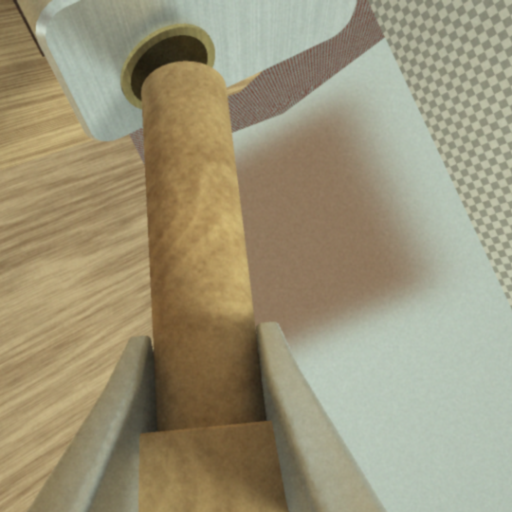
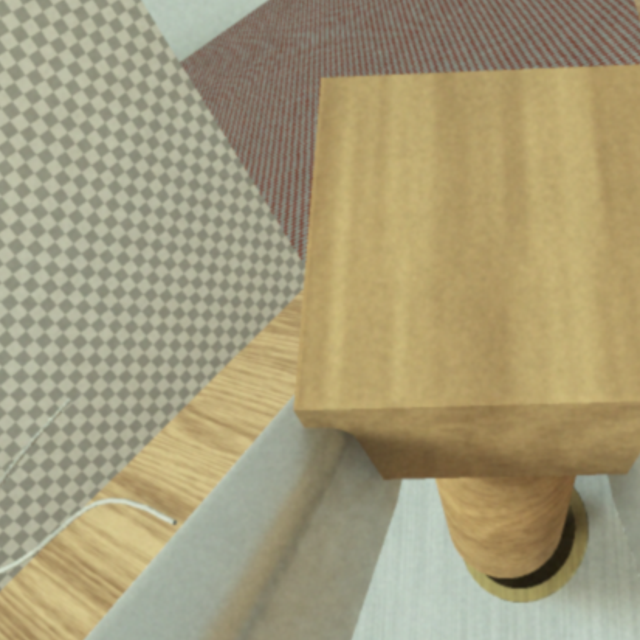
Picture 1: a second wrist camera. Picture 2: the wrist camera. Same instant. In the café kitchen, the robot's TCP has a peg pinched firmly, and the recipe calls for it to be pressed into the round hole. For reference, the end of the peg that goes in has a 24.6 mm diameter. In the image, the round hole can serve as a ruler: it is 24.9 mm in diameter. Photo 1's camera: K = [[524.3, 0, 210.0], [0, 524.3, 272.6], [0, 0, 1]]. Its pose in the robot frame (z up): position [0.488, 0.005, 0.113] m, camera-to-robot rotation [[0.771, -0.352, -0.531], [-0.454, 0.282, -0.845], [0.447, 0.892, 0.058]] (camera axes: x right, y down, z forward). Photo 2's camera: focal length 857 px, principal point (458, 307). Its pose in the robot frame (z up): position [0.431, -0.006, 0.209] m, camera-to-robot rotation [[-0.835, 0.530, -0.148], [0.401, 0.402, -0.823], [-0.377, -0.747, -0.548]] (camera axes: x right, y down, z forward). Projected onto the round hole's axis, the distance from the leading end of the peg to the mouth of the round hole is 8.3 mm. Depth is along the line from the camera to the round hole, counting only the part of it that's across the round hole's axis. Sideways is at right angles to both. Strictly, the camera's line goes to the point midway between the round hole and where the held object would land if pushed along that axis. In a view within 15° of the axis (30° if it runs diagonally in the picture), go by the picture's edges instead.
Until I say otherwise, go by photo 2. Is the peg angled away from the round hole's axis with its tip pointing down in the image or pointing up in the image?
Down

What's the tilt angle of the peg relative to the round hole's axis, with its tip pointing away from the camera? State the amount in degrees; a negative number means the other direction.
19

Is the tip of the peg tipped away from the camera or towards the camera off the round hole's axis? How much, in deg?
19 degrees away

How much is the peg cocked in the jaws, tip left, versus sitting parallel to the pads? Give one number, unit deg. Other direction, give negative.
0
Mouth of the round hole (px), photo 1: (169, 72)
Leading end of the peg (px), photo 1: (184, 92)
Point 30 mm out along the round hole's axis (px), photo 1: (216, 147)
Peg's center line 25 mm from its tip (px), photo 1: (190, 166)
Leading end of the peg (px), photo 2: (505, 518)
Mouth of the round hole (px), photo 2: (521, 530)
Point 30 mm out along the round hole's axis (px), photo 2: (465, 495)
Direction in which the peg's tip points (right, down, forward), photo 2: [0.05, 0.46, 0.89]
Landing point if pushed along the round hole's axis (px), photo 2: (519, 527)
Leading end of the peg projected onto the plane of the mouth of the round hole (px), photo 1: (171, 73)

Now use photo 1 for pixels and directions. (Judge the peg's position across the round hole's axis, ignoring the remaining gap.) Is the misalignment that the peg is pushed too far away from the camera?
Yes

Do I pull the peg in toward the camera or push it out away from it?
Pull it in toward the camera, 0.8 mm.
